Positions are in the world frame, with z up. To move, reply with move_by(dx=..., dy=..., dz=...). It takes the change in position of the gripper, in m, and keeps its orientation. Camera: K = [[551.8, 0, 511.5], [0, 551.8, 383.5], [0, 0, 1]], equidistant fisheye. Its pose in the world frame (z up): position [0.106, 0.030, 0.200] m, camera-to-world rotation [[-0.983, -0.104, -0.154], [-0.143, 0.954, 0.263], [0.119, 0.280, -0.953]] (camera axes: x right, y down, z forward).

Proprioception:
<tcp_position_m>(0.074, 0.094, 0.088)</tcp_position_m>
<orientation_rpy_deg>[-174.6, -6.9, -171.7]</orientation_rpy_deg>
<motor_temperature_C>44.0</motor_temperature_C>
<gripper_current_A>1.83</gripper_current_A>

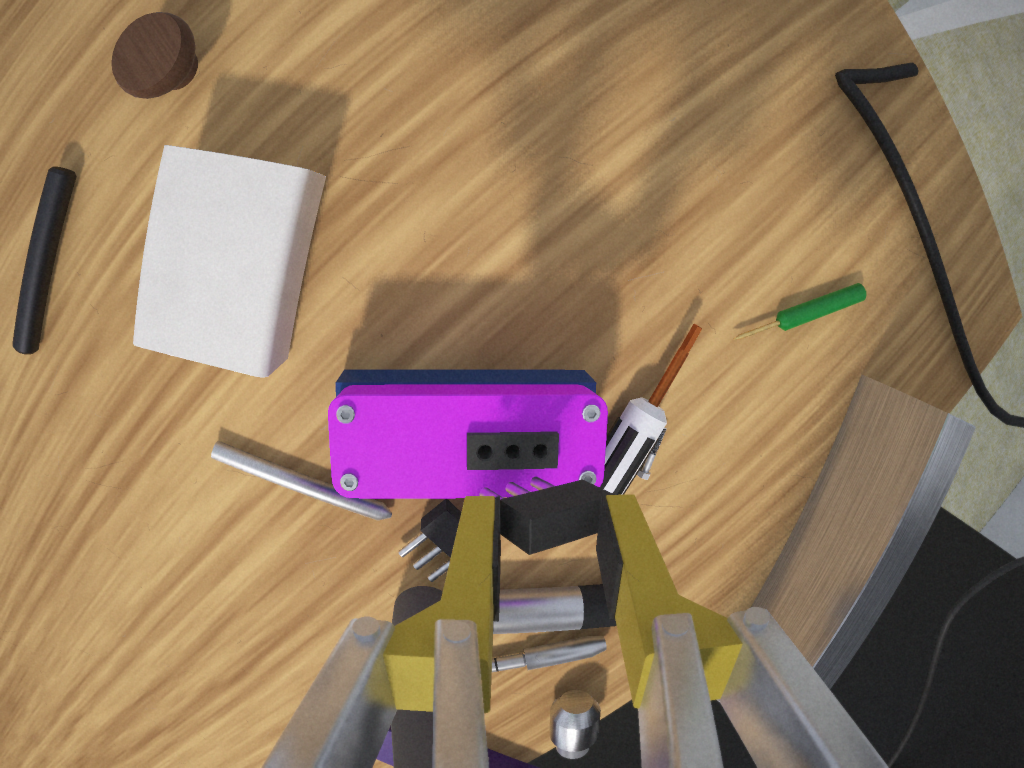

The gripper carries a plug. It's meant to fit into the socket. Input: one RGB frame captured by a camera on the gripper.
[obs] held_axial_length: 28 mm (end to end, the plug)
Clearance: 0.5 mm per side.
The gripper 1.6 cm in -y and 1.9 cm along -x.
move_by(dx=-0.019, dy=-0.016, dz=0.000)

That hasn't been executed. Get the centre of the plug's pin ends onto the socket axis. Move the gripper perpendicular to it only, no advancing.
move_by(dx=-0.001, dy=-0.007, dz=-0.001)
